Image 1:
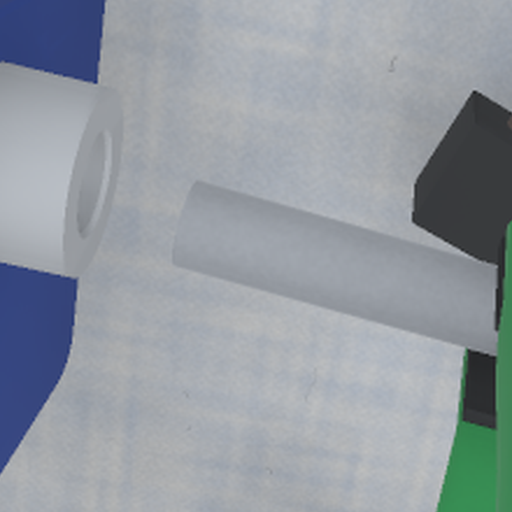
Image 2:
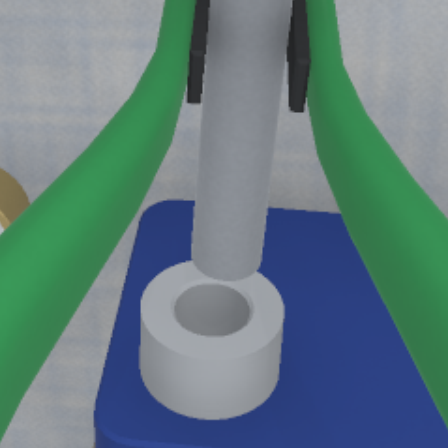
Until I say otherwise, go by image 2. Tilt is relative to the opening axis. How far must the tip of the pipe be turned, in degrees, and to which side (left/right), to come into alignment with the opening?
1.9 degrees, right
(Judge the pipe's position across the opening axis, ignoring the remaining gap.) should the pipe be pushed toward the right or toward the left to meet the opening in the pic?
toward the left
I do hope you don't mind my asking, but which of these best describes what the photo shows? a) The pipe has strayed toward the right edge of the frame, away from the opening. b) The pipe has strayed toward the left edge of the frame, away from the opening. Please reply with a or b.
a
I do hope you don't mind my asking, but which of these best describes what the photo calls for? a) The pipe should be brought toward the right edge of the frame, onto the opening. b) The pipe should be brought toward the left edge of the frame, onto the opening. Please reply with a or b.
b
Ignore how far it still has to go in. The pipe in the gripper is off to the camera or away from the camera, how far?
To the camera, 1.2 mm.
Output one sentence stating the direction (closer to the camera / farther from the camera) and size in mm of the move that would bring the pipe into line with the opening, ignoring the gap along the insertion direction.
Move it 1.2 mm farther from the camera.
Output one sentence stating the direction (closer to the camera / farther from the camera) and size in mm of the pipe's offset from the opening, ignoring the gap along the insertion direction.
The pipe is 1.2 mm closer to the camera.
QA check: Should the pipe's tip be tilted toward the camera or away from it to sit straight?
The tip should be tilted 3.2° toward the camera.
